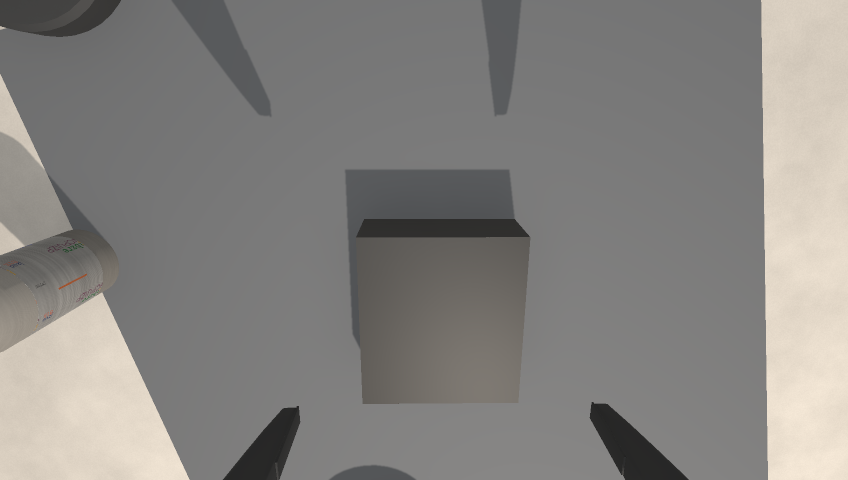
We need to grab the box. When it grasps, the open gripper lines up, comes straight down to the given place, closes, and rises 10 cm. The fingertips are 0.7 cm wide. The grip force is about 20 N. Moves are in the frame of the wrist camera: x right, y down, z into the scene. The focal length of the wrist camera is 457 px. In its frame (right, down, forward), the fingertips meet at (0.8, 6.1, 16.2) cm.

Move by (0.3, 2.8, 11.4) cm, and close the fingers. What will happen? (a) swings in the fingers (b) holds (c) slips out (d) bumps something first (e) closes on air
b

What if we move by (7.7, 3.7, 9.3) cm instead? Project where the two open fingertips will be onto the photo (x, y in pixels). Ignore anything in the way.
(483, 416) and (667, 414)

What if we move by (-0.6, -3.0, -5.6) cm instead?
(208, 376) and (652, 371)
